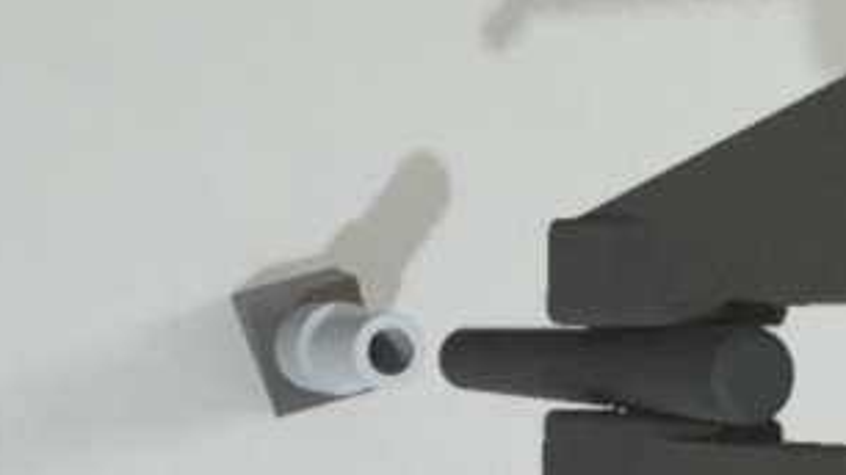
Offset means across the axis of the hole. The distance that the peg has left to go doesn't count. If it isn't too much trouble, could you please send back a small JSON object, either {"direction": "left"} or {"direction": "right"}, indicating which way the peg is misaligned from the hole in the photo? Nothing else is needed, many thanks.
{"direction": "left"}

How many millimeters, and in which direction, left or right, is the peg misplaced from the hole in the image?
7.6 mm, left

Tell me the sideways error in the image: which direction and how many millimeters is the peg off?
Left, 7.6 mm
